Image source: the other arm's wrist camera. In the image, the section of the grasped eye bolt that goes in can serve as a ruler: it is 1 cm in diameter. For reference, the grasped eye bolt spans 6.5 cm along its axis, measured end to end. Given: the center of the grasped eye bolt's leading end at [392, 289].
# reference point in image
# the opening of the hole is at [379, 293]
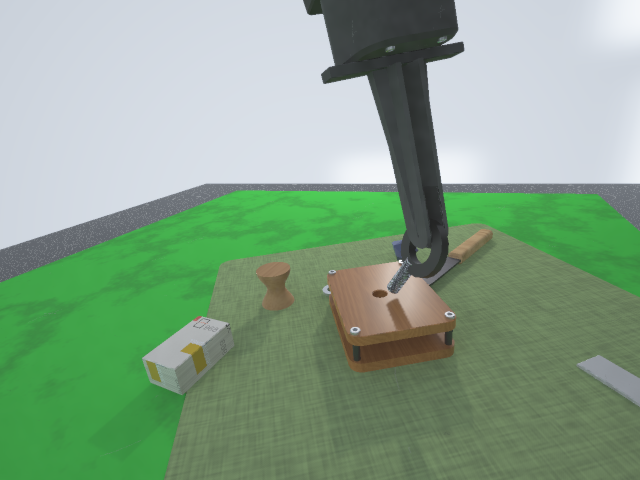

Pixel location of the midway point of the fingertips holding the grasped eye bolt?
[429, 244]
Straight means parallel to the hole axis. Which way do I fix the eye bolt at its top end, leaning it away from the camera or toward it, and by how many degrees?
Away from the camera, 15°
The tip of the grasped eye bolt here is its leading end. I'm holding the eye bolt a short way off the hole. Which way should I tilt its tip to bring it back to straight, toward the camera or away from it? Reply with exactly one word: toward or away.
toward
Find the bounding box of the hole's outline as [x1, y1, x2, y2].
[372, 289, 387, 297]
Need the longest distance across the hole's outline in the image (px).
15 px
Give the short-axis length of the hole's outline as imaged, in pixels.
7 px
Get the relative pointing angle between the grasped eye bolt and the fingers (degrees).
43°
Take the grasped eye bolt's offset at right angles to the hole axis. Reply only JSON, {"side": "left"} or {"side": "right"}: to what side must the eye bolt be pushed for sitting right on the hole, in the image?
{"side": "left"}
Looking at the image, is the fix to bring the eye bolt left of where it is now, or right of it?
The fix is to bring it left.
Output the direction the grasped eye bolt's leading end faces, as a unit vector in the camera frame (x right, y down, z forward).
[-0.34, 0.72, 0.60]
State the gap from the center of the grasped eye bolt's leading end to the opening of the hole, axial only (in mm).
5.2 mm
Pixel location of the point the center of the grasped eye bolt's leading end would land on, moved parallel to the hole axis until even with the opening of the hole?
[392, 295]
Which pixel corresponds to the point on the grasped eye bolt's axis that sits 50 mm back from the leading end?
[427, 241]
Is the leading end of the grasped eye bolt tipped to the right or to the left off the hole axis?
left
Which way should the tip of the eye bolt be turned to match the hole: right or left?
Right
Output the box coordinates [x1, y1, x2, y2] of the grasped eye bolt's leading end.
[386, 284, 398, 294]
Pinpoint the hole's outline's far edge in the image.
[379, 289]
